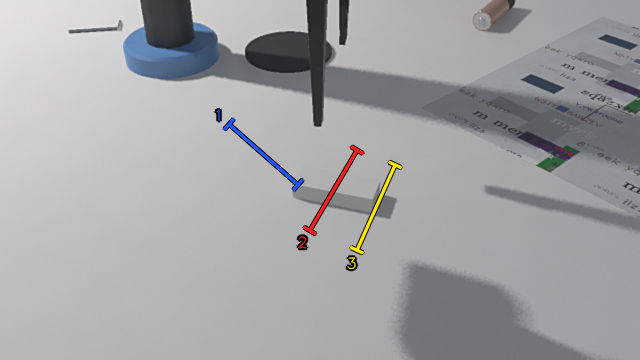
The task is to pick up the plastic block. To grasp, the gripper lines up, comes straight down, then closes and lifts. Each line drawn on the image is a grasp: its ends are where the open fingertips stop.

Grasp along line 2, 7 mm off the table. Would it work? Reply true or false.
true

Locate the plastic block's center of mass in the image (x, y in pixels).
(336, 188)
